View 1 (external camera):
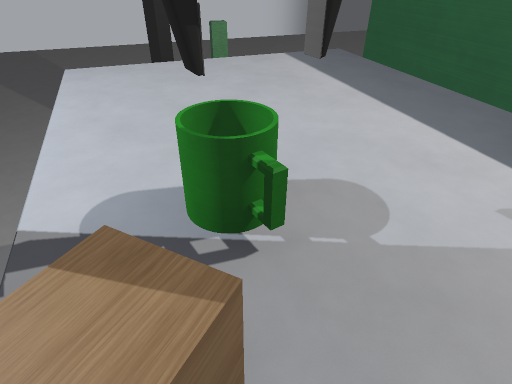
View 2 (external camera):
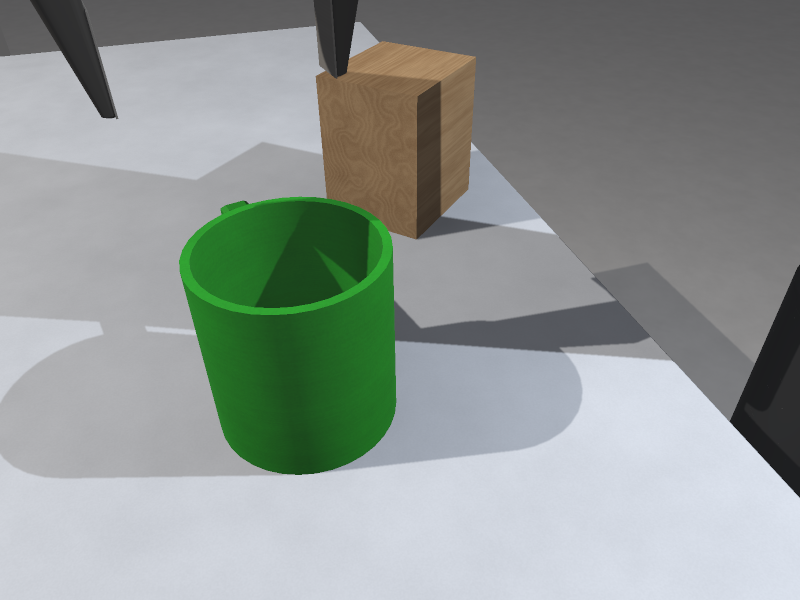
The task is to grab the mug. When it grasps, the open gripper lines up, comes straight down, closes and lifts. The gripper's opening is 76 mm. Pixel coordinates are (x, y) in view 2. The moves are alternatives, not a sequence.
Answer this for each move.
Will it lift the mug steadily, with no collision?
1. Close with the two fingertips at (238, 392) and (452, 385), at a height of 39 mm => No
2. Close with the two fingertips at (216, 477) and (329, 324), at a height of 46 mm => Yes
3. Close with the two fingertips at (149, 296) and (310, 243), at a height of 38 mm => Yes
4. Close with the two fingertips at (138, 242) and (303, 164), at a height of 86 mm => No
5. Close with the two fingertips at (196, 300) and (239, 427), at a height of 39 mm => No
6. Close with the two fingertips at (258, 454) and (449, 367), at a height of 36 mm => No
